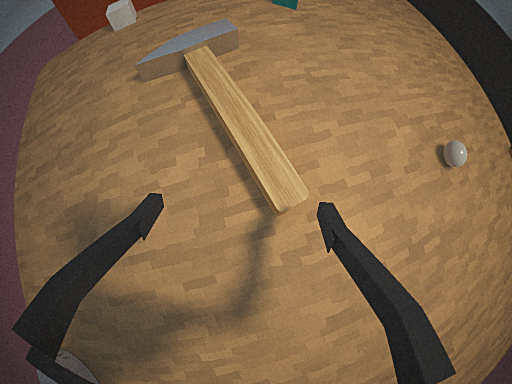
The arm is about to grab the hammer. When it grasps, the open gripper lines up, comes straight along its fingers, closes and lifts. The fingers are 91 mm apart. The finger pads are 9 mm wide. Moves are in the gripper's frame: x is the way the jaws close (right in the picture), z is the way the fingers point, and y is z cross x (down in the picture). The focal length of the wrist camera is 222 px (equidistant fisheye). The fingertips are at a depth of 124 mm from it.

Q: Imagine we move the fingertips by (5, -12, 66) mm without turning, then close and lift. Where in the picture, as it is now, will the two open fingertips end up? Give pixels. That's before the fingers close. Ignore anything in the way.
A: (197, 144) and (308, 149)

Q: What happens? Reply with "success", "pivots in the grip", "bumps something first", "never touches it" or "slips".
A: pivots in the grip

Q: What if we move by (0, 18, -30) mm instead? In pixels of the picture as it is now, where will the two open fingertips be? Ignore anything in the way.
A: (151, 257) and (320, 269)
